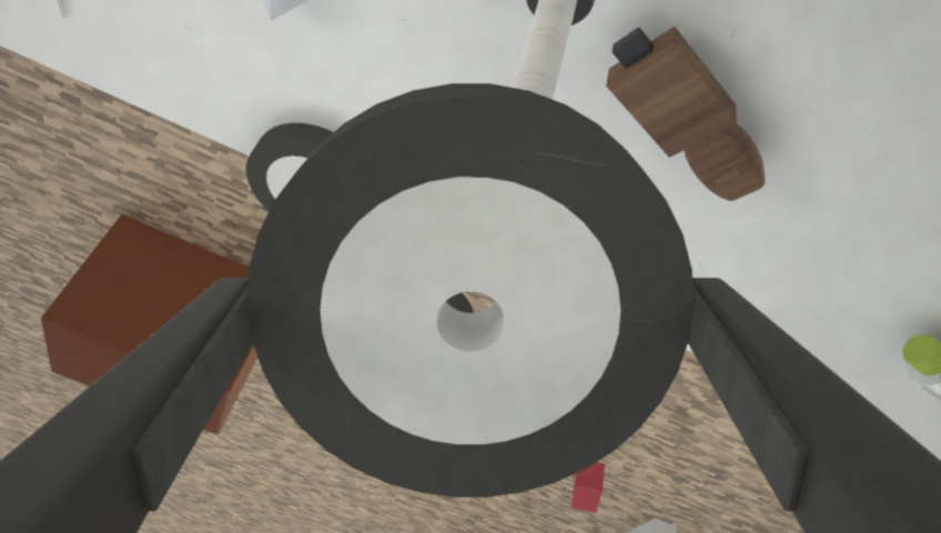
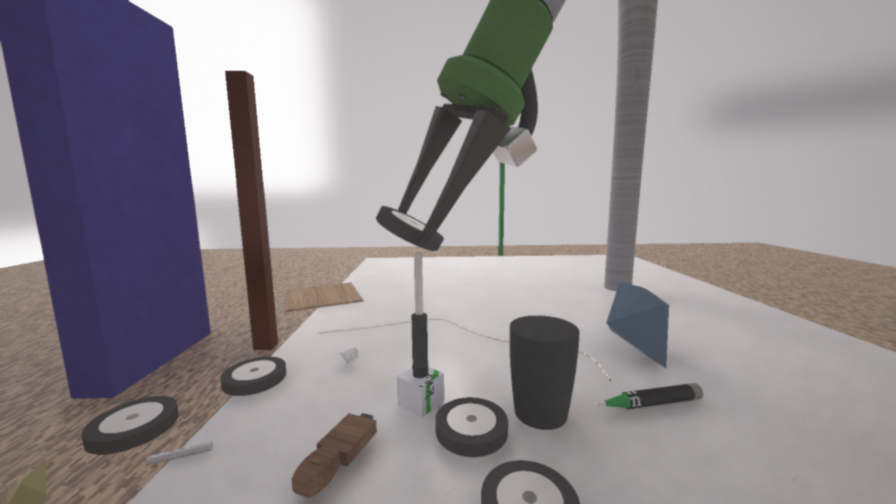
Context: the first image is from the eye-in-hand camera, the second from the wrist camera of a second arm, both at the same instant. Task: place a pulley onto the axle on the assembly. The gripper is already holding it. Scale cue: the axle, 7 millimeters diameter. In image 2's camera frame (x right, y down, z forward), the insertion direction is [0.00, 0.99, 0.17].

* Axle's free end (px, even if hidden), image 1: (509, 176)
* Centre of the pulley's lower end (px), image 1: (470, 286)
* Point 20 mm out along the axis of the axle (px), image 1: (479, 280)
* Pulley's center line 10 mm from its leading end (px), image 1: (470, 319)
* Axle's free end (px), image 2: (417, 252)
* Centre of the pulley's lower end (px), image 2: (407, 234)
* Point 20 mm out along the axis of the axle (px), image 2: (417, 227)
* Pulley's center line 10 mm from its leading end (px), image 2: (413, 223)
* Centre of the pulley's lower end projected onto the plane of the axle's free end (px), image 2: (407, 252)
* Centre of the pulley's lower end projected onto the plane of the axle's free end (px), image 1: (491, 212)
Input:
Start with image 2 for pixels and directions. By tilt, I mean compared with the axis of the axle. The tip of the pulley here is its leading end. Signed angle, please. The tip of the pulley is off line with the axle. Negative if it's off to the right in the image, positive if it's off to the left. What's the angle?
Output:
28.4°
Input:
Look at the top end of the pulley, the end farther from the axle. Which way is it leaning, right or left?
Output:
Right
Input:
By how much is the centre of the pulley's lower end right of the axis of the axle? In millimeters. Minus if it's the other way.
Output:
-8.2
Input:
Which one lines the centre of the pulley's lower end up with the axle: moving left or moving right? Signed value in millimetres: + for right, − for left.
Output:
8.2
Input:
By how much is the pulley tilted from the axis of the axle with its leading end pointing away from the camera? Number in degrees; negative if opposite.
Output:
3.5
